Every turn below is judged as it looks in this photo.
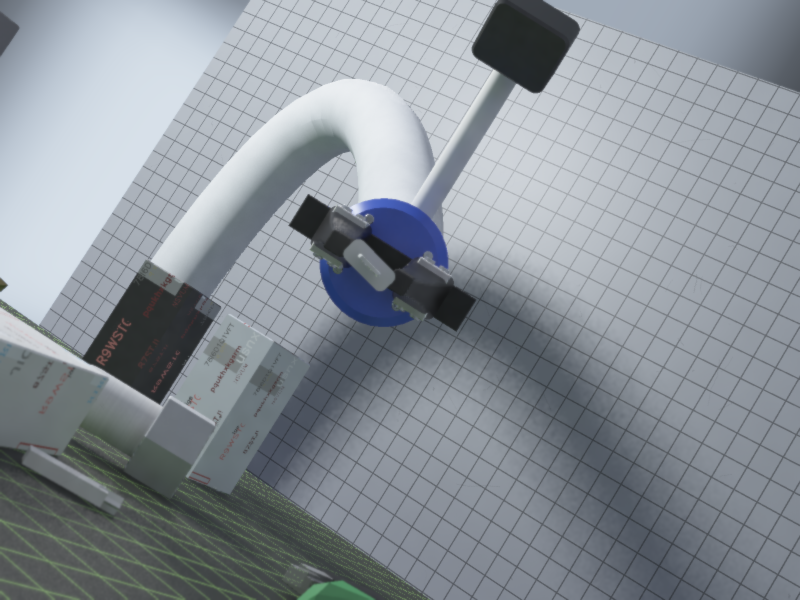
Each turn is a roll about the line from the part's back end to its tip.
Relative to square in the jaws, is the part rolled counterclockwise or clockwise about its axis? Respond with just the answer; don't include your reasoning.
clockwise

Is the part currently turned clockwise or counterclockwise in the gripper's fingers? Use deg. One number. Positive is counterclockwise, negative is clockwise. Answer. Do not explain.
-13
